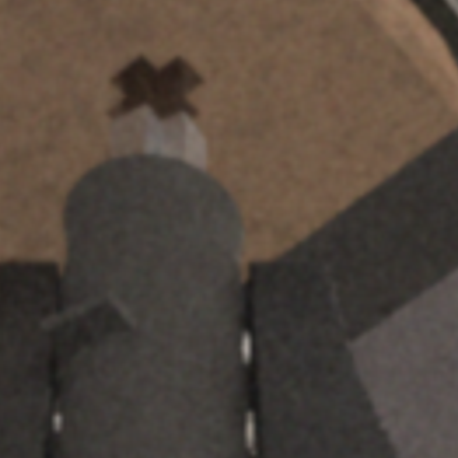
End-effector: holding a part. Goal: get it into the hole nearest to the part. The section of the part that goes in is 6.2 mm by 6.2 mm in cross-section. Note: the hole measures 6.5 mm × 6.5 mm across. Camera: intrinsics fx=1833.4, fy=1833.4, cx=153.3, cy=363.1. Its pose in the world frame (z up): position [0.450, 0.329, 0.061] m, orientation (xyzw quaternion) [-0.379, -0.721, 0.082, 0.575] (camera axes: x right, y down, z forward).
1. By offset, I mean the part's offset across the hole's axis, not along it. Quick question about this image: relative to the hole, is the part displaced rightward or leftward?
It's displaced leftward.
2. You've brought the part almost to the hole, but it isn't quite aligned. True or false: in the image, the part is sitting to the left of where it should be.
True
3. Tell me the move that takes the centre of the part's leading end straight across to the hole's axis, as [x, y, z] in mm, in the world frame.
[-0.2, 0.7, 0.7]
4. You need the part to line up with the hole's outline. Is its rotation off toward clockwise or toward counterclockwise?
It's off toward clockwise.
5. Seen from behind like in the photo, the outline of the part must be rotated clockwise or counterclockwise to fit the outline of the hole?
counterclockwise
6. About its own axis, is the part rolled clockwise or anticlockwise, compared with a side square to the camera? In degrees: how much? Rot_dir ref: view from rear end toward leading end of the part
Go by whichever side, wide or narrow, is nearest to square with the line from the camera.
32° anticlockwise
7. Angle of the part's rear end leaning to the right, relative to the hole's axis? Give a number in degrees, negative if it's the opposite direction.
-10
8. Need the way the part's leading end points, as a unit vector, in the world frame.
[-0.95, -0.28, 0.17]
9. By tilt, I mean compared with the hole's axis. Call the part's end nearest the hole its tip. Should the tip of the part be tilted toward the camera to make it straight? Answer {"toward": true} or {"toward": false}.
{"toward": false}
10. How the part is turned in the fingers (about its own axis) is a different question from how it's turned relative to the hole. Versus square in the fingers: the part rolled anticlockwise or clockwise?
anticlockwise
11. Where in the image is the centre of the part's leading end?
(153, 143)
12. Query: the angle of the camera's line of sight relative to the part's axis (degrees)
39
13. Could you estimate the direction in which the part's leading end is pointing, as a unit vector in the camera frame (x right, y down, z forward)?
[0.00, -0.71, 0.70]
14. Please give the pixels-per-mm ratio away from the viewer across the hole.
12.4
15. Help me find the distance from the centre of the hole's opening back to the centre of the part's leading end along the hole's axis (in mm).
5.6
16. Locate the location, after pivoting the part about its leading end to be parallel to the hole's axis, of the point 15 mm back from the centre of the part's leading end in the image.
(194, 287)
